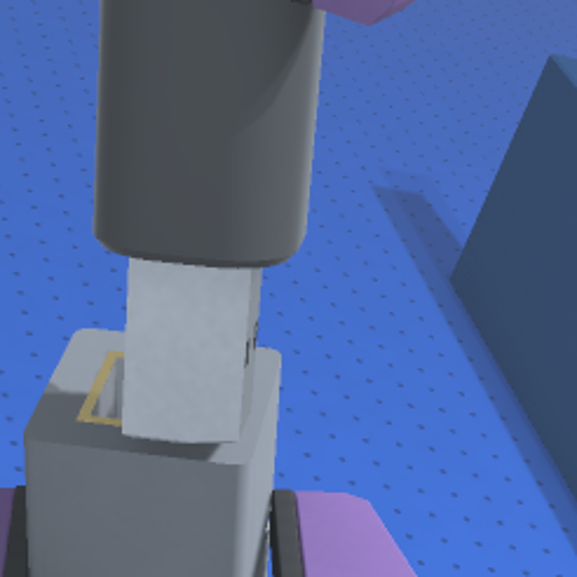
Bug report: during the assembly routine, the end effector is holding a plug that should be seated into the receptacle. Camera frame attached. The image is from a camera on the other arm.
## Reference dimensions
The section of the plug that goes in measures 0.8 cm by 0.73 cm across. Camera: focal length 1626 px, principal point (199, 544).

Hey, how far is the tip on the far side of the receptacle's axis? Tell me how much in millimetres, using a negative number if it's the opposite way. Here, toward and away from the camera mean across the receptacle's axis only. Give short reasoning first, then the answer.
Tip at (189, 422), receptacle at (158, 392)
Gap along the axis ≈ 0.8 mm
Pushed straight in, it lands at (189, 432)
Its miss has a component of 39.9 px toward the camera
Scale that way ≈ 7.72 px/mm
Offset = 39.9 / 7.72 = 5.2 mm
So: -5.2

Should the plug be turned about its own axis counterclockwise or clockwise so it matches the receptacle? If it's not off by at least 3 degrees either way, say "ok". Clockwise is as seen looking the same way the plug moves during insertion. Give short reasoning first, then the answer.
Across its tip, its midline runs from (134, 415) to (244, 428)
Matched to the receptacle, that would run from (134, 415) to (244, 428)
So it's rolled about 0°
So: ok

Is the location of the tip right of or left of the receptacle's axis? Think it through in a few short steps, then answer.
Tip at (189, 422), receptacle at (158, 392)
Gap along the axis ≈ 0.8 mm
Pushed straight in, it lands at (189, 432)
Its miss has a component of 31.9 px right
Scale that way ≈ 15.03 px/mm
Offset = 31.9 / 15.03 = 2.1 mm
So: right

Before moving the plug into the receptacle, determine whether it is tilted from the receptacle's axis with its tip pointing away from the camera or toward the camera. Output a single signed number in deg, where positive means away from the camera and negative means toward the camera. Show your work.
If it were straight, the plug would be seen about 59° from end-on
It's seen about 69° from end-on
Its tail end leans 69 - 59 = 10° away from the camera, so its tip points toward the camera
So: -10

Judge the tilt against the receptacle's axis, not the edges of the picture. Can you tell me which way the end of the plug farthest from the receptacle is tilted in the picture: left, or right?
Right

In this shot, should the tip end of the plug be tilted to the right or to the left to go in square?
It should be tilted to the right.

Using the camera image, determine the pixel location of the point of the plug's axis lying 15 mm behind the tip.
(203, 192)

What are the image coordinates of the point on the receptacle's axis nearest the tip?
(158, 381)
